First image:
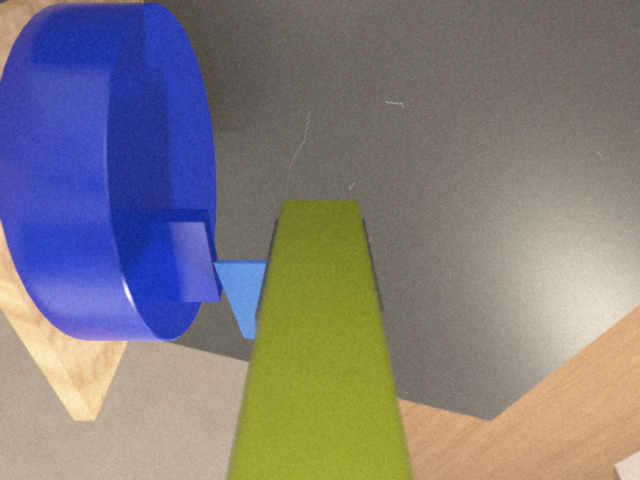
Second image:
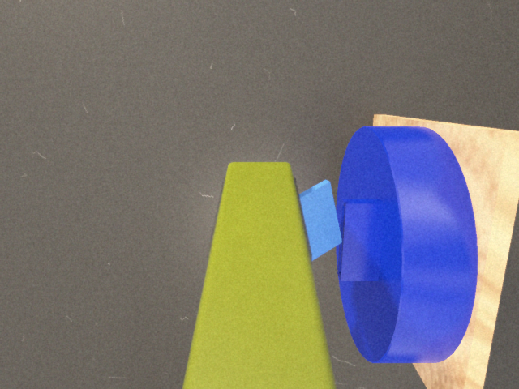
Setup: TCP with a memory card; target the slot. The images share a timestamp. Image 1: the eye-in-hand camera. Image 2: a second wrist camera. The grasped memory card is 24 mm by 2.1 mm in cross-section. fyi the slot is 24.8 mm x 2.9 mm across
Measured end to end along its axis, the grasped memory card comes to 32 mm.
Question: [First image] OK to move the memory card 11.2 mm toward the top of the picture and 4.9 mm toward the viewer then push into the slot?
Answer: No. Tilt the memory card's tail end 32.2° away from the viewer, pivoting on its leading end. Turn it 12.1° anticlockwise, as seen from its tail end. Then make that move, and guide it straight in.
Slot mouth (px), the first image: (214, 258)
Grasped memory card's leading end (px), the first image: (231, 299)
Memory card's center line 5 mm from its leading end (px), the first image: (245, 300)
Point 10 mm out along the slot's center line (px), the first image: (252, 258)
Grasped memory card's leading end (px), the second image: (334, 211)
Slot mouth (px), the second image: (341, 240)
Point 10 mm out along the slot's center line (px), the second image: (312, 240)
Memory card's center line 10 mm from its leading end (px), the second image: (309, 226)
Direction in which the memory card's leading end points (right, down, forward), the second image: [0.85, -0.45, 0.29]
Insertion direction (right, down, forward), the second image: [1.00, 0.00, 0.00]
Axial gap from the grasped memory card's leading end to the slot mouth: 3.7 mm
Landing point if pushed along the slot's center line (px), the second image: (346, 211)
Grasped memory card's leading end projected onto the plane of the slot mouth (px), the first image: (217, 299)
